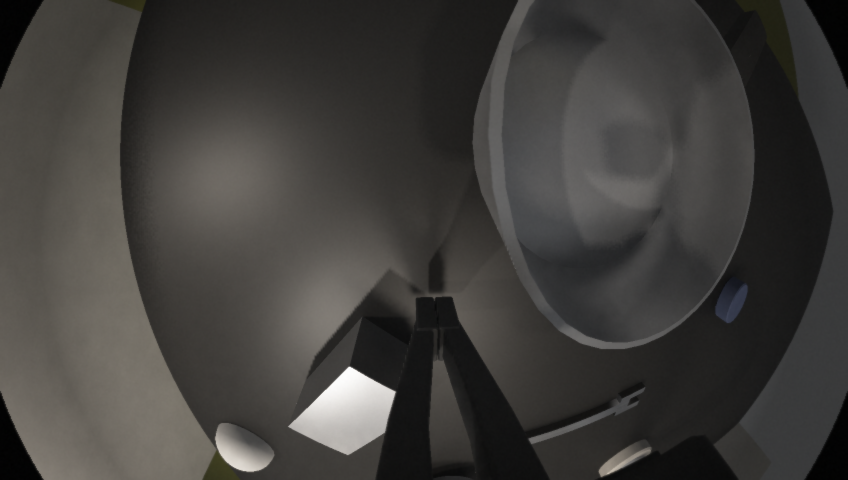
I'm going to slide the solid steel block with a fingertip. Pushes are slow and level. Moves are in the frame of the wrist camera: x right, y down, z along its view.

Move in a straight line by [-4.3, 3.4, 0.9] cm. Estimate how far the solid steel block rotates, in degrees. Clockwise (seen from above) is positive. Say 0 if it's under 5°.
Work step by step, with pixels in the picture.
The push goes from [433, 312] to [355, 365].
In the picture, it goes mostly left.
The center of mass is at [353, 393]. Projected to the push's height, it's at [354, 387].
The push's line passes above the center of mass.
Pushing left, above the center of mass, turns it counterclockwise.
Answer: -16

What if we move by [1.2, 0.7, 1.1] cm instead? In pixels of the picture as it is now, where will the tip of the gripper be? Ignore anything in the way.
[456, 319]

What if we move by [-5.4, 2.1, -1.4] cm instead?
[320, 358]

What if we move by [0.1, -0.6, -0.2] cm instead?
[436, 301]

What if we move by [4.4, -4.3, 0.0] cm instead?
[521, 224]

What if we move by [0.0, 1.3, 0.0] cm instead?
[433, 337]

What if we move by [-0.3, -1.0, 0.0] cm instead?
[426, 293]

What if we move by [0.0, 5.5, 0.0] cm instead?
[432, 406]
